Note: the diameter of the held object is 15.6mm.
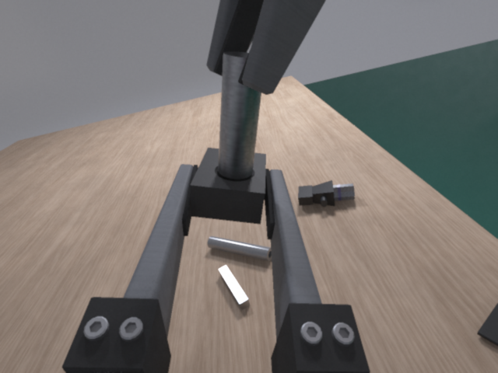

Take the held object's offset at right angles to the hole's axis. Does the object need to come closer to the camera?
No.
